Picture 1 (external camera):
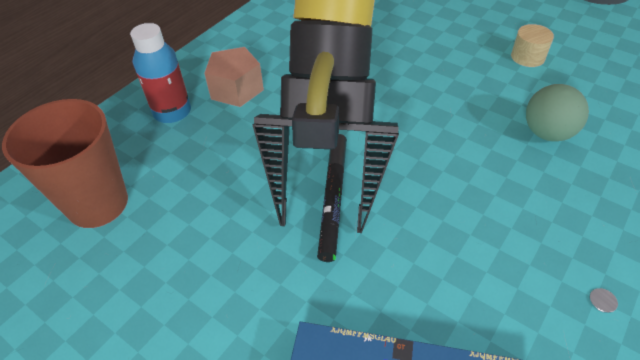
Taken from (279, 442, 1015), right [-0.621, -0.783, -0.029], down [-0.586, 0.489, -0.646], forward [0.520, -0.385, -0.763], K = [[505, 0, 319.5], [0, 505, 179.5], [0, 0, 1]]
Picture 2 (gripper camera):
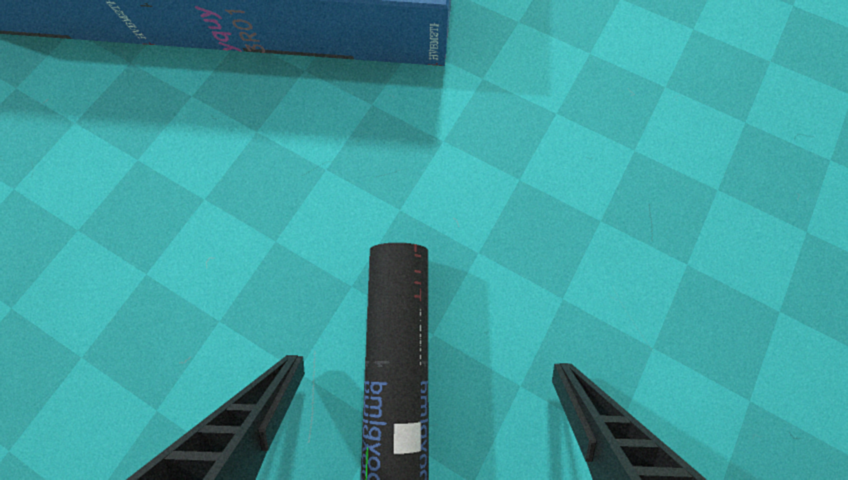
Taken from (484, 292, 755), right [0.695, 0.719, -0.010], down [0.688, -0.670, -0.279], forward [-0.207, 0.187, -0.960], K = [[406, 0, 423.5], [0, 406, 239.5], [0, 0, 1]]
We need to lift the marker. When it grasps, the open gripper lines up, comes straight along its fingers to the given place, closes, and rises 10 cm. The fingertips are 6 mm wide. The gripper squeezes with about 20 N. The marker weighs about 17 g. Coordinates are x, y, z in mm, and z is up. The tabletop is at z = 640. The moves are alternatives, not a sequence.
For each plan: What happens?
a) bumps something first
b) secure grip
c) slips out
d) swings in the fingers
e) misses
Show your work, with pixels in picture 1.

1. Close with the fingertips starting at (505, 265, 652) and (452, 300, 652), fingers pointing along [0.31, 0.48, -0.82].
Open fingertips: (328, 197) and (336, 256)
Their height above the table: 12 mm
Way in: a finger hits the marker at (334, 191).
Answer: a

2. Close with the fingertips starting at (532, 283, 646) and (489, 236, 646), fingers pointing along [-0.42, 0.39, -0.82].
Open fingertips: (296, 193) and (364, 196)
Their height above the table: 6 mm
Way in: clear.
The fingers overlap it by 15 mm from their tips.
Width at the pads: 16 mm
Once gripped, the pads press on it head-on.
Weight: about 17 g
Center of mass: (333, 192)
The pads can hold that.
Answer: b
